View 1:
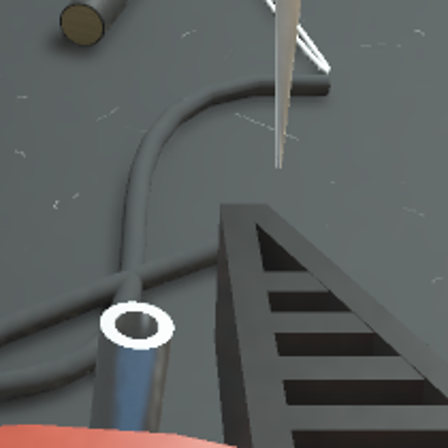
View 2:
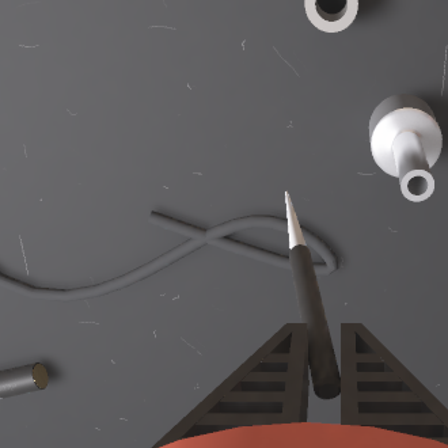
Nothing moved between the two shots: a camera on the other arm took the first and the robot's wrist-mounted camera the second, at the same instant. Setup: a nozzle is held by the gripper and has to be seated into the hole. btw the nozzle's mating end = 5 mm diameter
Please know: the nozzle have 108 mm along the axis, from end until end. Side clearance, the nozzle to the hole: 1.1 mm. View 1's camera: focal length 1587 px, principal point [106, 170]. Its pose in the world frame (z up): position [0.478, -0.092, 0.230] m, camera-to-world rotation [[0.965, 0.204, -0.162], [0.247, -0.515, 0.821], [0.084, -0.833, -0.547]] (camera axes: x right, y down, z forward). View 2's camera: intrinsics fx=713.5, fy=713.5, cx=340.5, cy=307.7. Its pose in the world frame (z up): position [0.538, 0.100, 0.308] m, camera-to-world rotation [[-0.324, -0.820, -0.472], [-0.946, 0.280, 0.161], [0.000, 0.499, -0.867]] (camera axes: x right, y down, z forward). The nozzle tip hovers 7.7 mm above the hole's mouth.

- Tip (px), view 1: [278, 167]
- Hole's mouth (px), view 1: [136, 325]
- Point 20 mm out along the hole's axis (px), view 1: [149, 222]
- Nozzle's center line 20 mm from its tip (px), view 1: [283, 75]
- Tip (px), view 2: [286, 192]
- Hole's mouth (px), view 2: [417, 185]
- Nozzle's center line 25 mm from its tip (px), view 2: [293, 223]
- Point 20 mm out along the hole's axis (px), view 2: [423, 207]
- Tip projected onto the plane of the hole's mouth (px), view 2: [288, 184]
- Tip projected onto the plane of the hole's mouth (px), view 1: [272, 202]
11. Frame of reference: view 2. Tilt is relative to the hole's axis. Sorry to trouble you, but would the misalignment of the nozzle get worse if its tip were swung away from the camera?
No
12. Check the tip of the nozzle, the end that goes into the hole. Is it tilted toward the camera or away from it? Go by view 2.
Toward the camera
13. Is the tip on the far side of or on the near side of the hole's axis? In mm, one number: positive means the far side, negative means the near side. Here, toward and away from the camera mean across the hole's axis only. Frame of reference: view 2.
-2.6
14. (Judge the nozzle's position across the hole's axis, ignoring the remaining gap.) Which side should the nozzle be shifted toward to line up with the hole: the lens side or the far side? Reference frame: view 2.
the far side
